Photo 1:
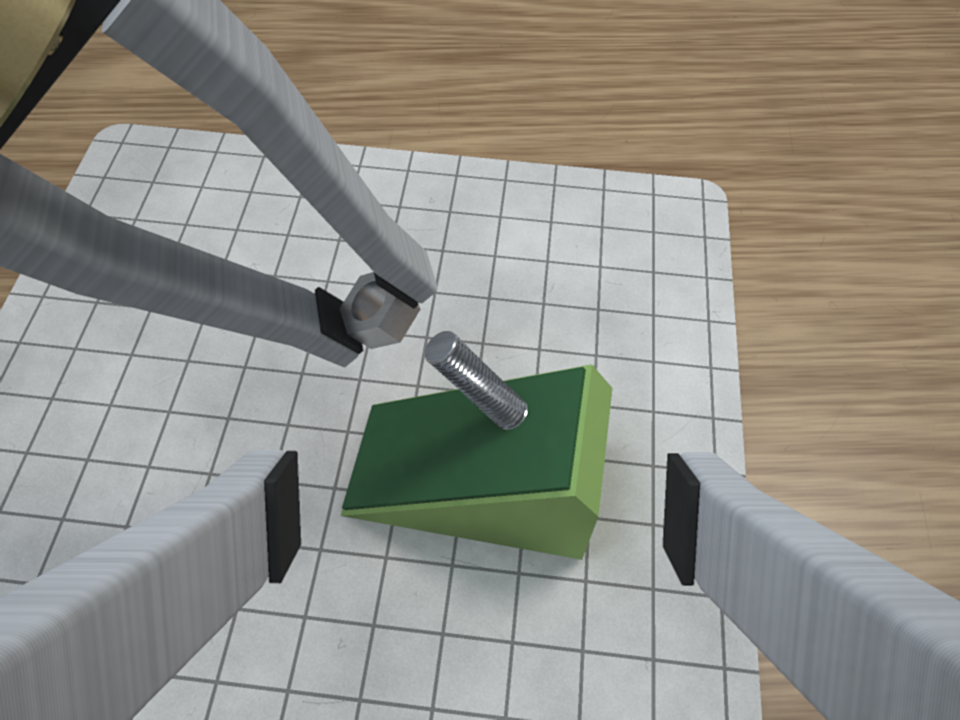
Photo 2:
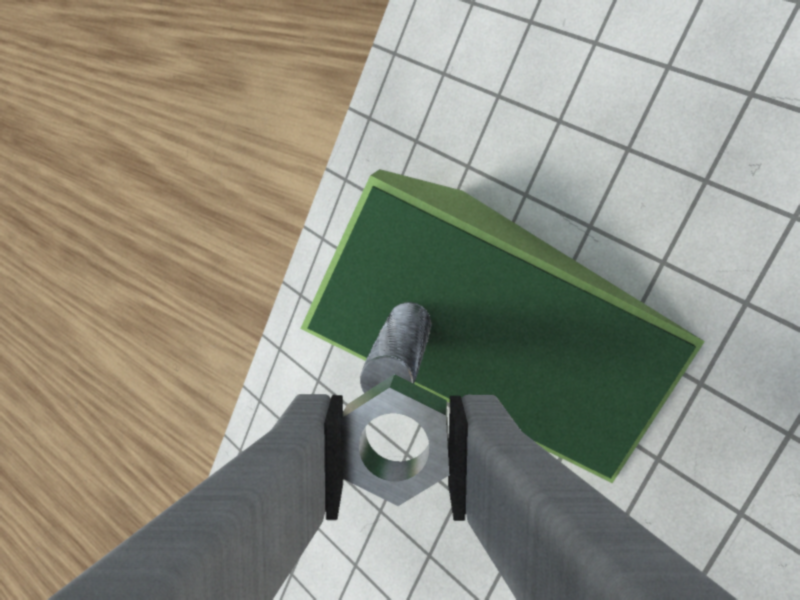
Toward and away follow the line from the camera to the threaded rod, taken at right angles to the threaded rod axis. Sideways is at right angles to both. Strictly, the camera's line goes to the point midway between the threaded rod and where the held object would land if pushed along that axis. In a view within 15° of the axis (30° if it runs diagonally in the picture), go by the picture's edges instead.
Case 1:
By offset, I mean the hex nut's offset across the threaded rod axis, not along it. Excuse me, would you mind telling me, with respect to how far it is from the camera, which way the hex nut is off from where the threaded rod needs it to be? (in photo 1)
Too far from the camera
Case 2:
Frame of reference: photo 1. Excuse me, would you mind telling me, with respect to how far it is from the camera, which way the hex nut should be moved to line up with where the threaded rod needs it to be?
Nearer the camera
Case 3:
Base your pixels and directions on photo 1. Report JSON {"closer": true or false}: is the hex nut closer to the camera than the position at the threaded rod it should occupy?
{"closer": false}
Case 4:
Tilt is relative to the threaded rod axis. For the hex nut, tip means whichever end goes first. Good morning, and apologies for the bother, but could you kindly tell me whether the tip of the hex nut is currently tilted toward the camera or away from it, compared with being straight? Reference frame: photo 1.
Away
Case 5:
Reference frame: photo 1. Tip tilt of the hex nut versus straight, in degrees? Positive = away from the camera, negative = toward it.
+5.5°
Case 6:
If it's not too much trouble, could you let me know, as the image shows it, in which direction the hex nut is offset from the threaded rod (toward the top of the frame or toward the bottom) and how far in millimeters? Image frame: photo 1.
Toward the bottom of the frame, 3 mm
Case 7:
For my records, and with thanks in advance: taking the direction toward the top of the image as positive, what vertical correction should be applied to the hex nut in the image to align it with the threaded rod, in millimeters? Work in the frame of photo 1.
+3 mm
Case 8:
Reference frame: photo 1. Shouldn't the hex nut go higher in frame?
Yes
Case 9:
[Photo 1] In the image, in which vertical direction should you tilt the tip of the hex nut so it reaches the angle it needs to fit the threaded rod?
Down
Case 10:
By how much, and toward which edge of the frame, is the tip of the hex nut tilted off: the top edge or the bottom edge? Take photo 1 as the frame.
5.5° toward the top edge
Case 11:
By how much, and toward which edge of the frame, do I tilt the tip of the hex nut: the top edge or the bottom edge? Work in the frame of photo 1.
5.5° toward the bottom edge
